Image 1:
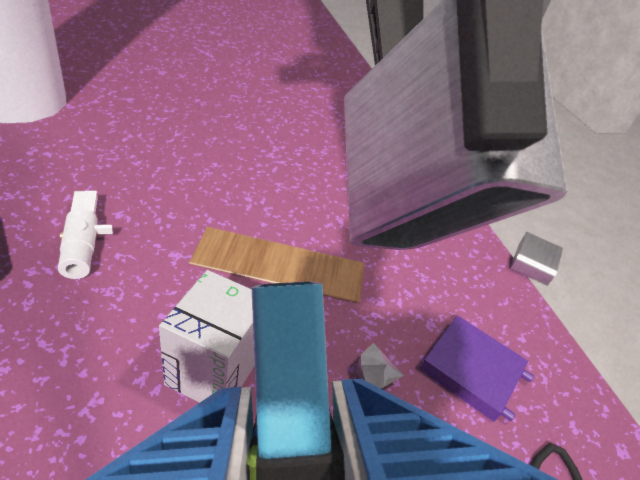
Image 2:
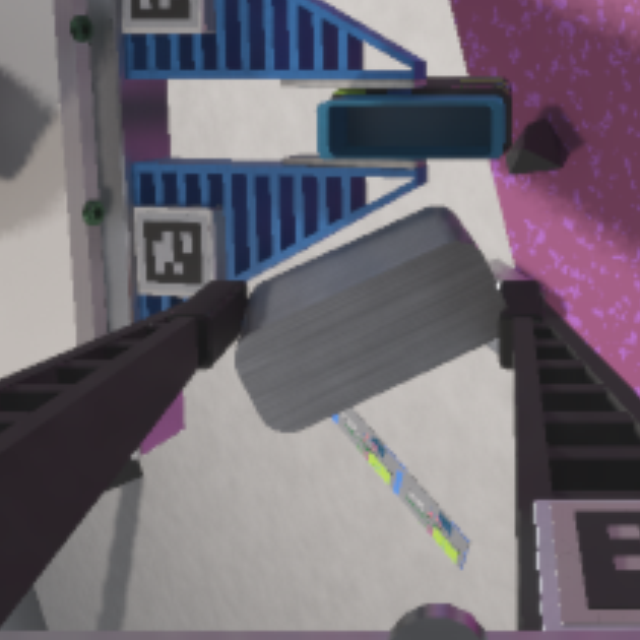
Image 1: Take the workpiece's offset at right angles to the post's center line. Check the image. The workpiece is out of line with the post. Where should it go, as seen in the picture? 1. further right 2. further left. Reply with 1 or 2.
2
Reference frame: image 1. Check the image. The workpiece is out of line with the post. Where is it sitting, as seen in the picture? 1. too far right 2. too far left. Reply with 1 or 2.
1
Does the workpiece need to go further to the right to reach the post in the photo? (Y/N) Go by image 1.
N
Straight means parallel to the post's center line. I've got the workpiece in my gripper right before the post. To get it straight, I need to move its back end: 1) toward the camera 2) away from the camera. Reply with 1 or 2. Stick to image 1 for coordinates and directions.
1
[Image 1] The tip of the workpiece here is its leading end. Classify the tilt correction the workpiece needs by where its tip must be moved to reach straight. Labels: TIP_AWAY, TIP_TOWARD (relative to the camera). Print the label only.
TIP_AWAY
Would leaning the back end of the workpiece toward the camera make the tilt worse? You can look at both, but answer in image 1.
No
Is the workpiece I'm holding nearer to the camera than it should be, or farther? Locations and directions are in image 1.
It's nearer than it should be.
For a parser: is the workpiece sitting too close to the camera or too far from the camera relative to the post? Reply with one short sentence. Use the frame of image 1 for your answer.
It is too close to the camera.
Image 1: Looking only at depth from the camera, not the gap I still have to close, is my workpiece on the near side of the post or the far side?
It's on the near side.
